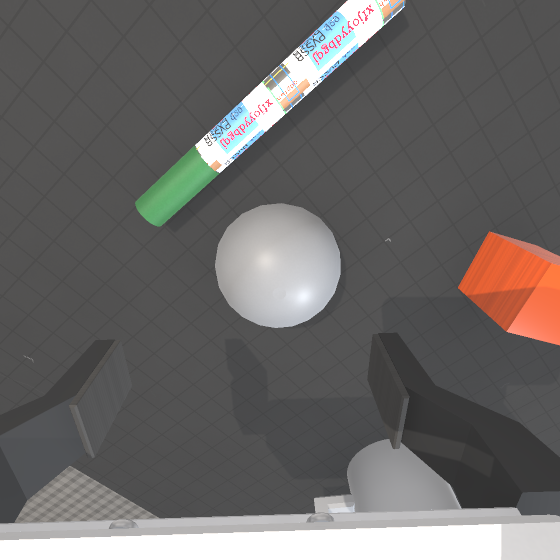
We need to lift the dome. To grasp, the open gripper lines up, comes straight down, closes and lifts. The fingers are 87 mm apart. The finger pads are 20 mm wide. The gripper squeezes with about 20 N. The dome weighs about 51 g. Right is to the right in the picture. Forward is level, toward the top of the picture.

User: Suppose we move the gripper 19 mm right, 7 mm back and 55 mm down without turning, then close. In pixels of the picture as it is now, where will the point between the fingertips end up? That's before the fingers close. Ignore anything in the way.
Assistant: [293, 303]

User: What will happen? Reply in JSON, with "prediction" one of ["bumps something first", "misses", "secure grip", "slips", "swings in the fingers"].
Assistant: {"prediction": "slips"}

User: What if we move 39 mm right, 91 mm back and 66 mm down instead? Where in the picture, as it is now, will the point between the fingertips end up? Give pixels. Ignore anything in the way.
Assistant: [320, 408]

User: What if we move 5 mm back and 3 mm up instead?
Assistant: [249, 376]
